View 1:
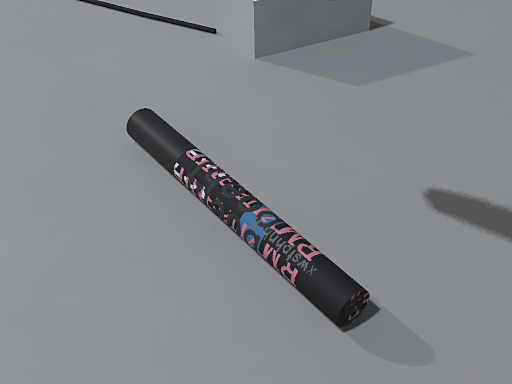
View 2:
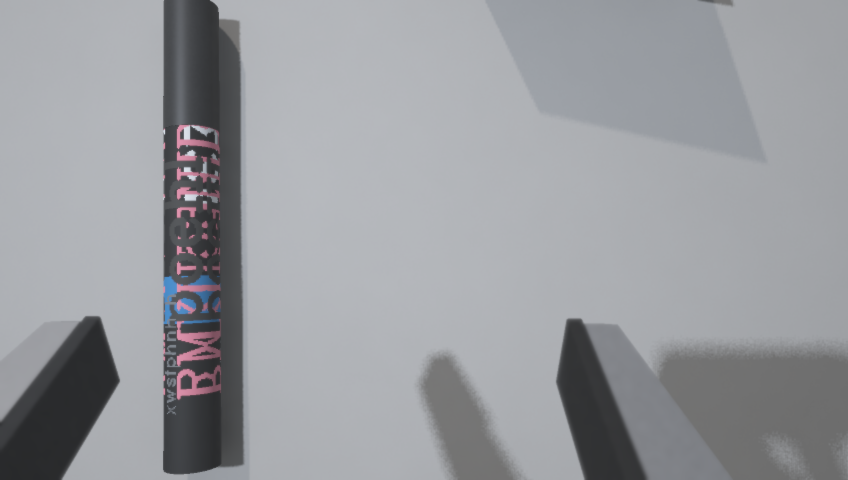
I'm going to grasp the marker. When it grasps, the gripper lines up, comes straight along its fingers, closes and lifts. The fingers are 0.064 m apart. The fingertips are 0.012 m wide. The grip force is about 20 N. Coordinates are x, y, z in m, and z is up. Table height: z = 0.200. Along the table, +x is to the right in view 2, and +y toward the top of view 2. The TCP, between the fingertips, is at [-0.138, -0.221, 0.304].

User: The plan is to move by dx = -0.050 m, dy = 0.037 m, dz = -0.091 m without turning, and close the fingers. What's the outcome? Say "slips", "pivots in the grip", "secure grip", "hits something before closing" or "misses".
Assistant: secure grip
